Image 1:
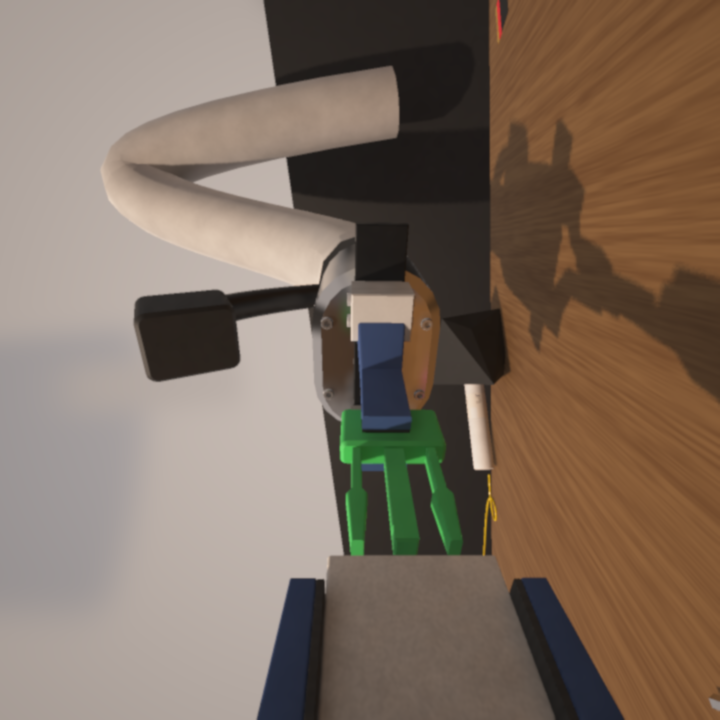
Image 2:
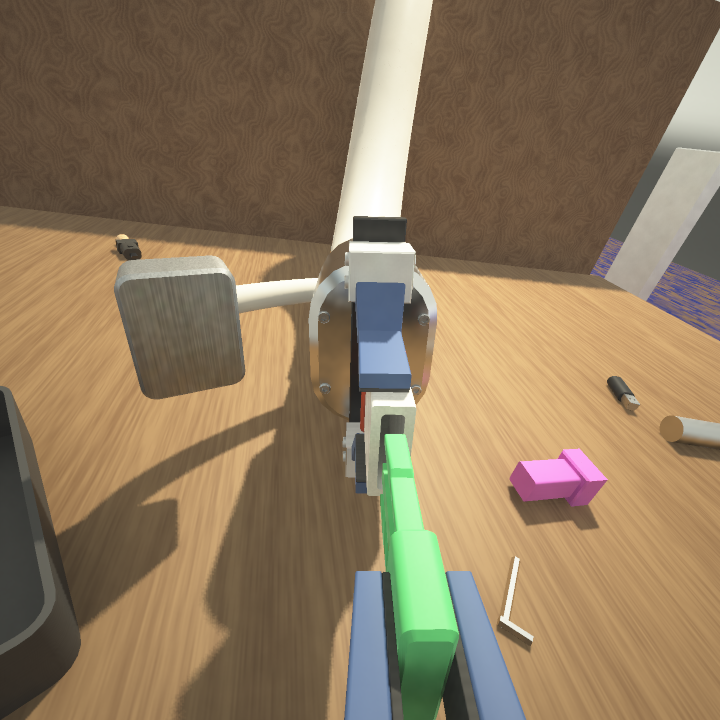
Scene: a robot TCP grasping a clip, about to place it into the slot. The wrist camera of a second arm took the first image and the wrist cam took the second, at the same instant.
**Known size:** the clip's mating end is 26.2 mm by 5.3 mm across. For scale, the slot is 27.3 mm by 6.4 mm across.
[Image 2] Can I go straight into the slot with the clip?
Yes. It's lined up and straight, so guide it straight in.
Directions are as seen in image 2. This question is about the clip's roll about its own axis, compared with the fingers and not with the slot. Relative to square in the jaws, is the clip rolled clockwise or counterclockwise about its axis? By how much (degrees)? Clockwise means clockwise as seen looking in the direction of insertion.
0 degrees
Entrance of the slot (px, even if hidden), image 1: (410, 574)
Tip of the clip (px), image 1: (406, 548)
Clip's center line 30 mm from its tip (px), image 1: (392, 452)
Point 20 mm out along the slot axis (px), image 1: (398, 495)
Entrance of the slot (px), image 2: (390, 454)
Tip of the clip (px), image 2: (392, 469)
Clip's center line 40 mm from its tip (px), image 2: (414, 643)
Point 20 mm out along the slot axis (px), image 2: (398, 514)
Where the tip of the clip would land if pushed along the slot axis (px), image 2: (390, 454)
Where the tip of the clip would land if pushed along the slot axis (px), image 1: (410, 574)
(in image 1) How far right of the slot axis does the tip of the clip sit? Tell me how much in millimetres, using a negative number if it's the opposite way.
0.0
